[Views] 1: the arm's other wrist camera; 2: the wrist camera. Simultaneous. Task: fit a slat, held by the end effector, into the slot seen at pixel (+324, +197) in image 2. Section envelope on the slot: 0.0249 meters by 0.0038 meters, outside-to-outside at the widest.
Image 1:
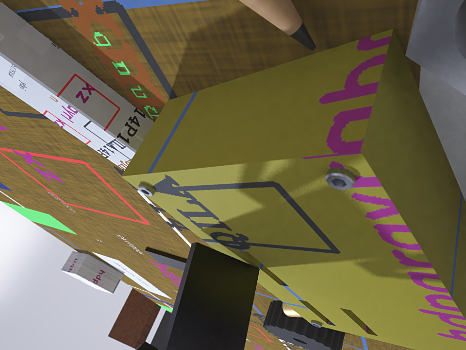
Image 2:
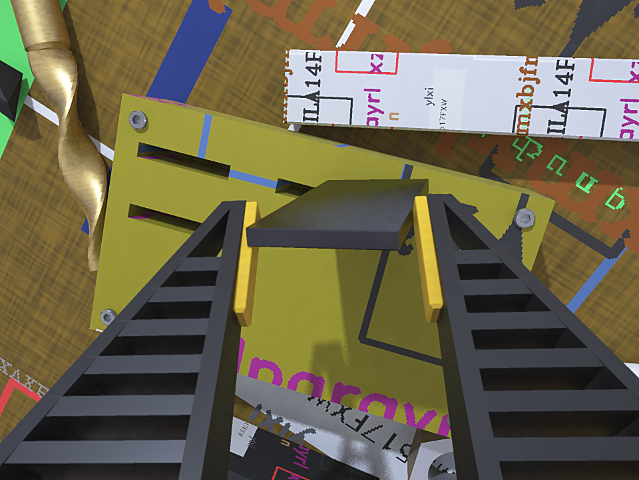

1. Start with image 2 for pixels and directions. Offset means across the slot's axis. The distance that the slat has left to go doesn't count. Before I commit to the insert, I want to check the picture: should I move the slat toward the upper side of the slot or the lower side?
Move it toward the lower side in the picture.
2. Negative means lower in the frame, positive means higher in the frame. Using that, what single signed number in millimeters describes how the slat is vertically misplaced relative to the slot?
+3.4 mm
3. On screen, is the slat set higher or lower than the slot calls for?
higher
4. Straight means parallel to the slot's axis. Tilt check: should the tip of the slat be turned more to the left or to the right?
left
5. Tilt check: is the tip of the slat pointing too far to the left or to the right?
right
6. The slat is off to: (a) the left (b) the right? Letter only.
b
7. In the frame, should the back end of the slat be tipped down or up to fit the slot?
up
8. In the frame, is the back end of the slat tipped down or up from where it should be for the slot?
down
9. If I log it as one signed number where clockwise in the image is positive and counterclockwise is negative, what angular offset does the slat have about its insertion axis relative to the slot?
-16°
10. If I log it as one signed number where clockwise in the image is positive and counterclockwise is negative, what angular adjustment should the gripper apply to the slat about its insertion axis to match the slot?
16°
